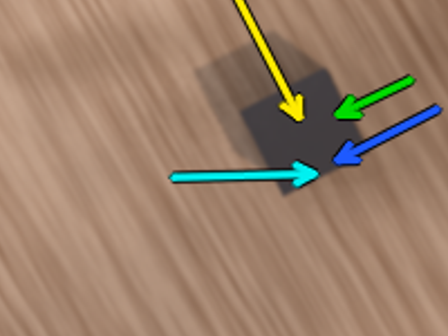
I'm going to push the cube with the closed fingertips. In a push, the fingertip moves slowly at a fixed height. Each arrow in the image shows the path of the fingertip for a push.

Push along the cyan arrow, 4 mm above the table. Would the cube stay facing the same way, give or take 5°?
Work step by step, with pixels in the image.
The push goes from (173, 177) to (314, 173).
In the image, it goes mostly right.
The center of mass is at (307, 130).
The push's line passes below the center of mass.
Pushing right, below the center of mass, turns it counterclockwise.
Answer: No.
